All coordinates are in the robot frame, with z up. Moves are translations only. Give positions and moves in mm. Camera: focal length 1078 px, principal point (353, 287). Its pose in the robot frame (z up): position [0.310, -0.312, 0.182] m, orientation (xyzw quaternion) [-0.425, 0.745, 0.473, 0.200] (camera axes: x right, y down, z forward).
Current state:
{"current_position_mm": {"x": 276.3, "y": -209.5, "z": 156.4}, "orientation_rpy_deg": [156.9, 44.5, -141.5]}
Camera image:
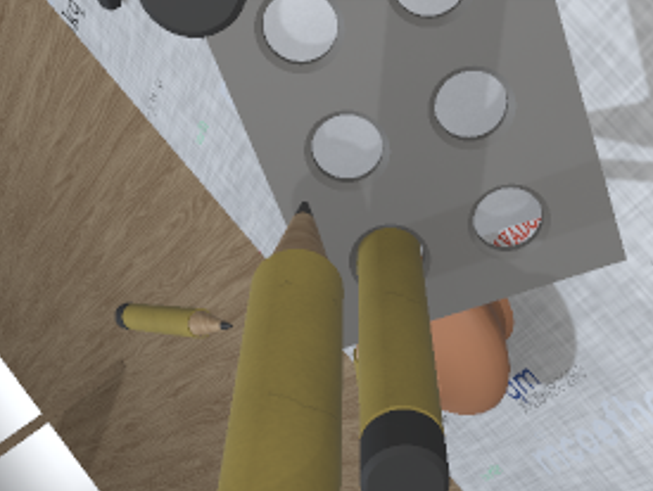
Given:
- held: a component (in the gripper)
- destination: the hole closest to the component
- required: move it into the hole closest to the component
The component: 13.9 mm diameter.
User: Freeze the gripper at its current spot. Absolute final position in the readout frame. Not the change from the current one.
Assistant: {"x": 276.3, "y": -209.5, "z": 156.4}
